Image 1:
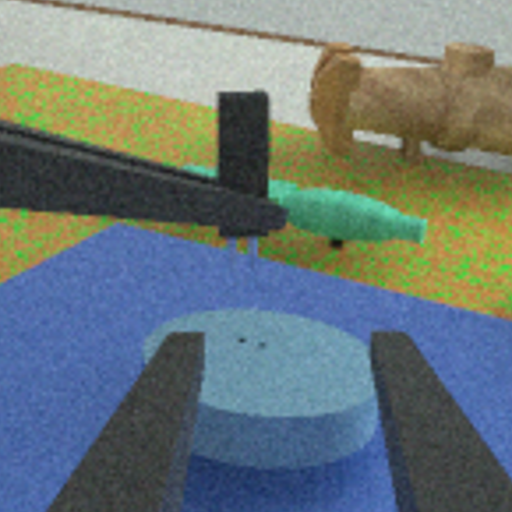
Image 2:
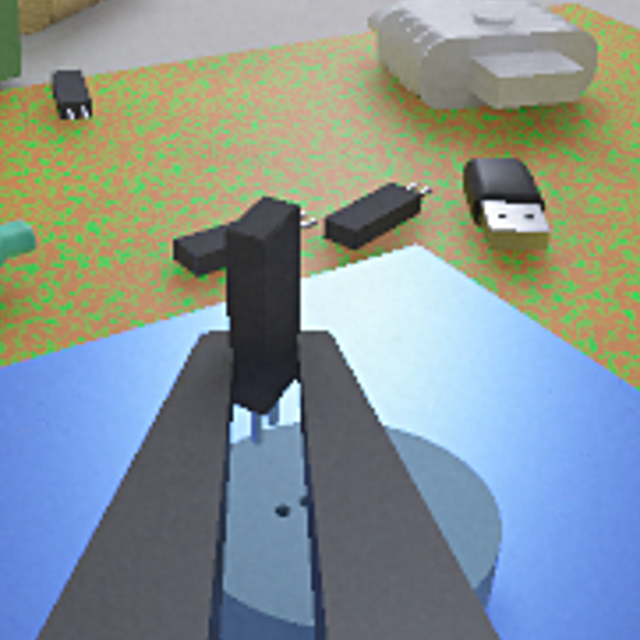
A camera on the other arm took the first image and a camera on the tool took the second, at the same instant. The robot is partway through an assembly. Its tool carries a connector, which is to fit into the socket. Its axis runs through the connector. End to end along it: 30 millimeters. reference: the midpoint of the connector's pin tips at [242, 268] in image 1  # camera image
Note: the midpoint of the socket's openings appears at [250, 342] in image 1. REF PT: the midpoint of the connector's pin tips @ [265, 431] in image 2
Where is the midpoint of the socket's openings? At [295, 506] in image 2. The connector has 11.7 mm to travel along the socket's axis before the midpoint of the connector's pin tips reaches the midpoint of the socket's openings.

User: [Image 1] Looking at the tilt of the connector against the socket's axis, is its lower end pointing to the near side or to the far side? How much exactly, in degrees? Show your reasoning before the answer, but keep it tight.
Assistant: If it were straight, the connector would be seen about 69° from end-on
It's seen about 67° from end-on
Its top leans 69 - 67 = 2° to the near side, so its lower end points to the far side
=> 2° to the far side
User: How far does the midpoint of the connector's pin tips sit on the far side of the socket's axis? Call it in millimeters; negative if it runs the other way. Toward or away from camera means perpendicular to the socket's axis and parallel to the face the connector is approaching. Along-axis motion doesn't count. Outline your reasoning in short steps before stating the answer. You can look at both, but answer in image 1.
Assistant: Image 1: lower end at [242, 268], socket at [250, 342]
Image 2: lower end at [265, 431], socket at [295, 506]
Let g be the gap along the axis, d the offset away from image 1's camera, and s the offset to the right in image 1
s ≈ -2.6 mm
In image 1 it looks 11.9 mm out along the axis: 0.91 g + 0.42 d = 11.9
In image 2 it looks -3.9 mm across the axis (right is positive): -0.84 d + 0.54 s = -3.9
Solving: g = 11.7 mm, d = 3.0 mm
=> 3.0
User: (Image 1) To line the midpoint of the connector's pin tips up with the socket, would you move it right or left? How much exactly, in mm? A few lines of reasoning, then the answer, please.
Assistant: Lower end at [242, 268], socket at [250, 342]
Gap along the axis ≈ 11.7 mm
Pushed straight in, it lands at [236, 333]
Its miss has a component of 15.5 px left
Scale that way ≈ 6.01 px/mm
Offset = 15.5 / 6.01 = 2.6 mm
=> 2.6 mm right
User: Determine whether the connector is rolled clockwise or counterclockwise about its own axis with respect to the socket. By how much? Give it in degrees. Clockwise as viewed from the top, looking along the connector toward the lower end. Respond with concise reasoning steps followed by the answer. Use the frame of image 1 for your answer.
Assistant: Across its lower end, its midline runs from [228, 268] to [257, 267]
Matched to the socket, that would run from [229, 266] to [256, 270]
So it's rolled about 29° counterclockwise
=> 29° counterclockwise
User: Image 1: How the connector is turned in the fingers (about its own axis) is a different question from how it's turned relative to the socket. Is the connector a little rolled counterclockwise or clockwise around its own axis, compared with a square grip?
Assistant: clockwise
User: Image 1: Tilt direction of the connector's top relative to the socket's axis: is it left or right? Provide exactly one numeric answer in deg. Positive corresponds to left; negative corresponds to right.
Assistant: 5
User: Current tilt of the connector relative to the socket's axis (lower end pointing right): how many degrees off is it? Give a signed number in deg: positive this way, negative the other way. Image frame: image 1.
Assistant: 5
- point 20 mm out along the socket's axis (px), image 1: [262, 228]
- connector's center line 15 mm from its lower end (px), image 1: [242, 182]
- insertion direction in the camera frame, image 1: [-0.10, 0.95, 0.30]
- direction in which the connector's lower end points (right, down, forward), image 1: [-0.01, 0.95, 0.32]
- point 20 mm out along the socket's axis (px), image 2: [302, 371]
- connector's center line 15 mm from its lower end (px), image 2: [264, 329]
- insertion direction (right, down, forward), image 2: [-0.02, 0.90, 0.43]
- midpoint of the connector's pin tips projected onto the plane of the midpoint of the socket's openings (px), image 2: [262, 507]
